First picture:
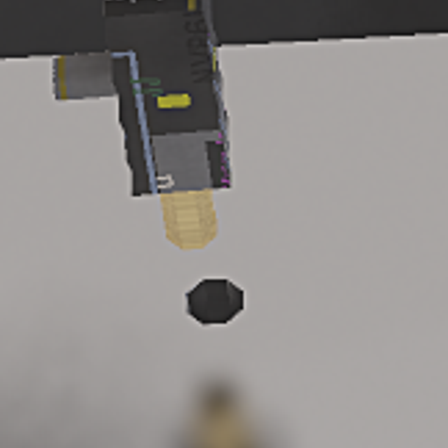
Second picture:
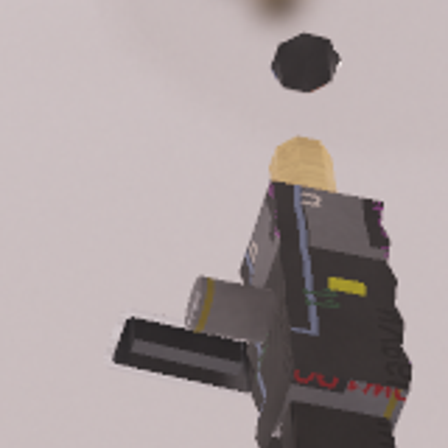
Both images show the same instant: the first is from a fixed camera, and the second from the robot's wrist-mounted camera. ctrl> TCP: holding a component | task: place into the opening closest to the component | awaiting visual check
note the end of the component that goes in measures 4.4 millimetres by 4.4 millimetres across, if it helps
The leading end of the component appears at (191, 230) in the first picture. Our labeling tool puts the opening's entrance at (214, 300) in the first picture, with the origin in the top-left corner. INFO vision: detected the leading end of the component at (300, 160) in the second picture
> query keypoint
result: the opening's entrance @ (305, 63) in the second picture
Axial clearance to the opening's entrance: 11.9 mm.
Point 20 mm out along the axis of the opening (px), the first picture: (192, 155)
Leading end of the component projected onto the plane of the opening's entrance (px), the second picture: (289, 78)
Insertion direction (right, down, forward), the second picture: [0.03, -0.66, 0.75]

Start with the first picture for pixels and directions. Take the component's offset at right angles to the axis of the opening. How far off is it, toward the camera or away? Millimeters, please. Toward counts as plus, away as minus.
+1 mm

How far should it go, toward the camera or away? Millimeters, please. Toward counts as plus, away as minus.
-1 mm
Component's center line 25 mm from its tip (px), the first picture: (161, 36)
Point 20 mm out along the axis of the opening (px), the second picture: (326, 206)
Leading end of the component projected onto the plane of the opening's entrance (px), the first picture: (205, 315)
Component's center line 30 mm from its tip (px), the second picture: (333, 406)

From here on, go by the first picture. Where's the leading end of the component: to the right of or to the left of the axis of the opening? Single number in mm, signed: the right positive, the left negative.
-1

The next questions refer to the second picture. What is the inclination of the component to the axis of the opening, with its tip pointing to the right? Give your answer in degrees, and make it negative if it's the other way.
0
